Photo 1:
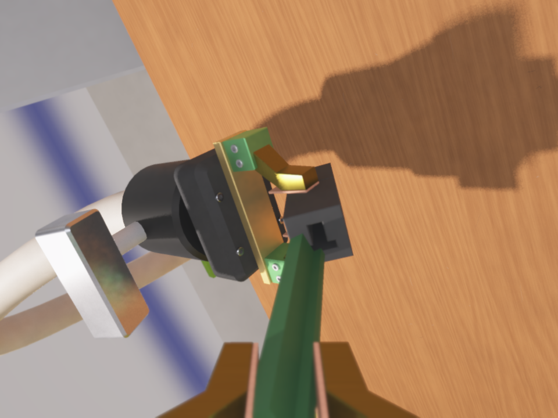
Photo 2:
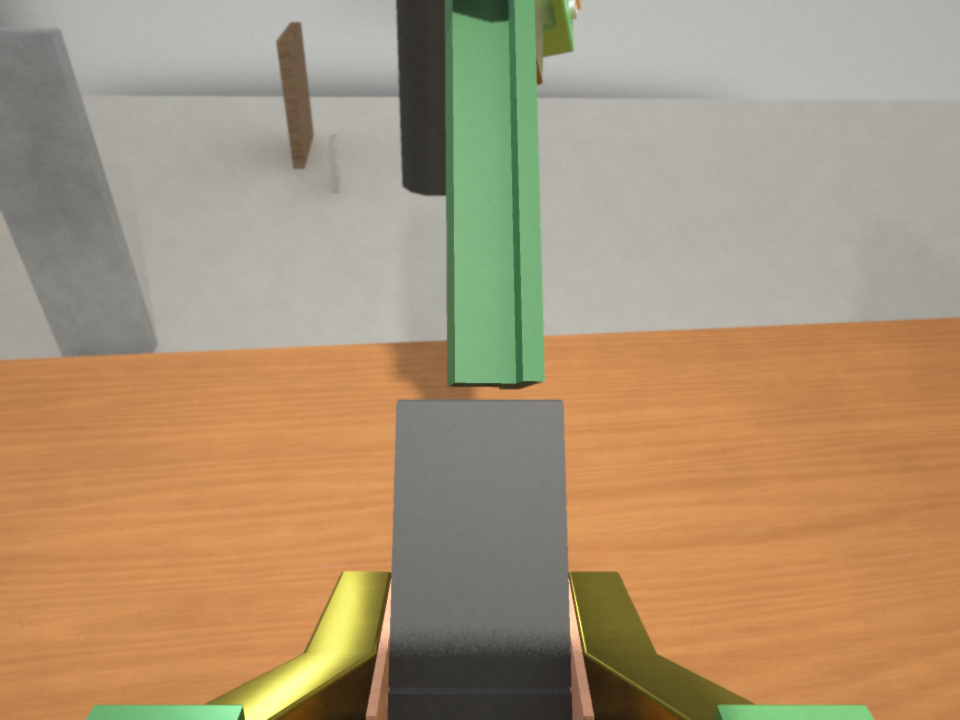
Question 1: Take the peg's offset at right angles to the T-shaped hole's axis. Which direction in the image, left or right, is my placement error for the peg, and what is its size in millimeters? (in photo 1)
Left, 6.3 mm
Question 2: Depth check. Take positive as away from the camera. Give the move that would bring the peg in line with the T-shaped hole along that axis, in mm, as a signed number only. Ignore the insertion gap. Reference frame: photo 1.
-3.4
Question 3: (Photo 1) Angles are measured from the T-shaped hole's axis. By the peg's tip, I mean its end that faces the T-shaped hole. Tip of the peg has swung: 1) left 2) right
2
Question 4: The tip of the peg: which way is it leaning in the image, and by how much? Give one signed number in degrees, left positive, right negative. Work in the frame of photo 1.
-4°
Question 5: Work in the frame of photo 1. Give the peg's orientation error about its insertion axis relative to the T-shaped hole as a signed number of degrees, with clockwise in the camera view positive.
-14°
